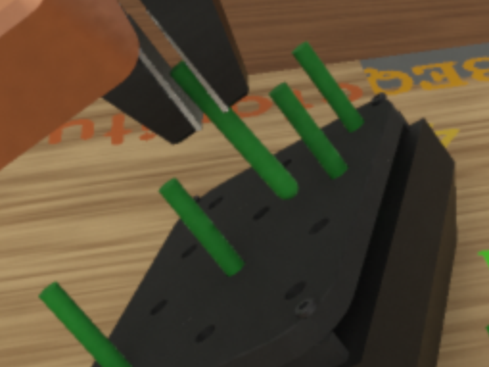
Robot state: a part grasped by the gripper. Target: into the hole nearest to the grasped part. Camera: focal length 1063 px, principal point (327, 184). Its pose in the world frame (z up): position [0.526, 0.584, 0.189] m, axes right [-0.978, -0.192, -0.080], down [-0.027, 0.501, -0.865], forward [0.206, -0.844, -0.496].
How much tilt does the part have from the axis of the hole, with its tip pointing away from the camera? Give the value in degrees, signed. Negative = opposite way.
2

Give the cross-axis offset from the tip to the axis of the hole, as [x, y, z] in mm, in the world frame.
[1.7, -4.5, -1.0]

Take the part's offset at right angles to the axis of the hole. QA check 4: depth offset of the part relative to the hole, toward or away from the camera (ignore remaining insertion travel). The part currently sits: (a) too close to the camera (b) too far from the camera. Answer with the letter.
a

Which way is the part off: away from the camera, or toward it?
toward

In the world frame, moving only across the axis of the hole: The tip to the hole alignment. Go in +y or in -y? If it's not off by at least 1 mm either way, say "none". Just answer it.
-y

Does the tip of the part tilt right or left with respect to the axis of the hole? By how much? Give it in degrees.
4 degrees right

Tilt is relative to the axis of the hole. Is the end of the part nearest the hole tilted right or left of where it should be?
right

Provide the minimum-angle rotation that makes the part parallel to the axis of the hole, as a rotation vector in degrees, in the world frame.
[3, -2, -2]

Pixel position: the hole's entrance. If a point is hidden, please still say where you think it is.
(319, 226)

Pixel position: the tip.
(293, 196)

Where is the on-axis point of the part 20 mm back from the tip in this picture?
(240, 136)

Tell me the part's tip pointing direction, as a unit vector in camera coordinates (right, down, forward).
[0.61, 0.70, 0.36]

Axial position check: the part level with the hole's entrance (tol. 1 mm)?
No

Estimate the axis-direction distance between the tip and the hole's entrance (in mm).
12

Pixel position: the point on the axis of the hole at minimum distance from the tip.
(291, 189)

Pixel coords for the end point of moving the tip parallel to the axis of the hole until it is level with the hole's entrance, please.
(321, 232)

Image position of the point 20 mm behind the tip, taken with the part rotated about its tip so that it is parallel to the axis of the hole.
(244, 131)
